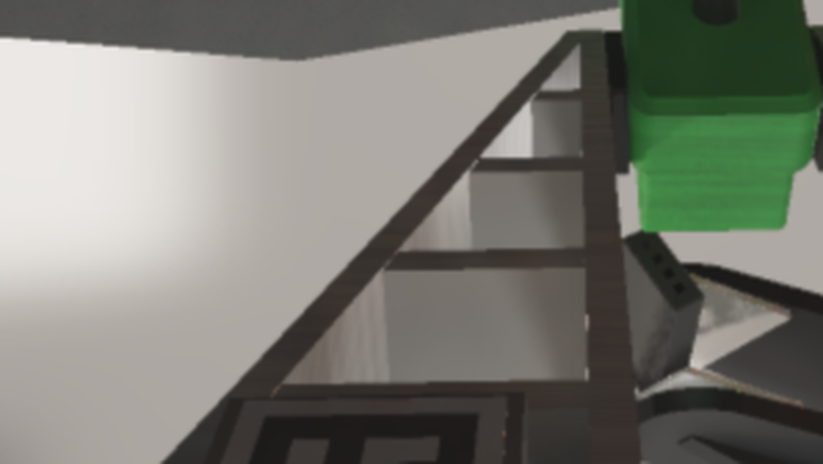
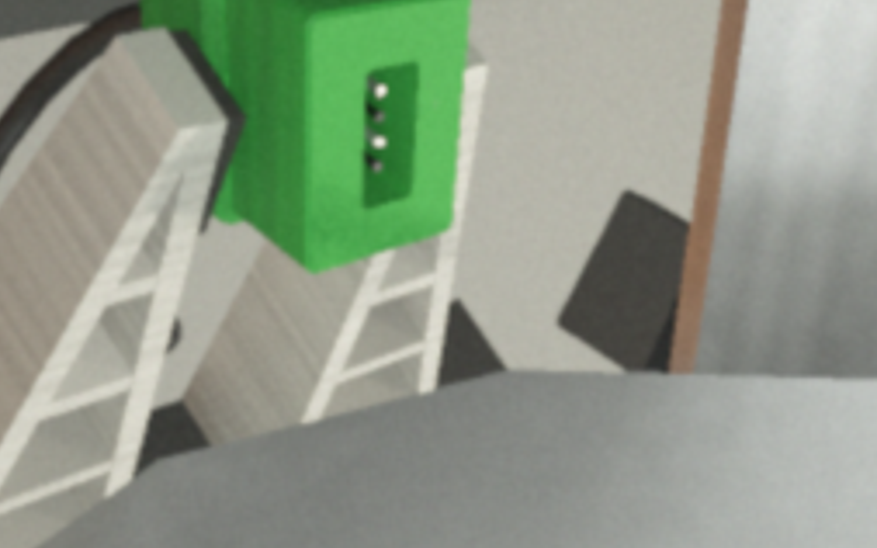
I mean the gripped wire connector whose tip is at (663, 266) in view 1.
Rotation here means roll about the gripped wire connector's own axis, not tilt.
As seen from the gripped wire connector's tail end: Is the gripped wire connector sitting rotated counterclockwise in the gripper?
No

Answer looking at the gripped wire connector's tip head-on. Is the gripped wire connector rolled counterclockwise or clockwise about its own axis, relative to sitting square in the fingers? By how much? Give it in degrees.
30 deg counterclockwise

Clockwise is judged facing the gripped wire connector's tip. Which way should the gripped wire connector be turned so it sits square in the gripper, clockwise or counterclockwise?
Clockwise
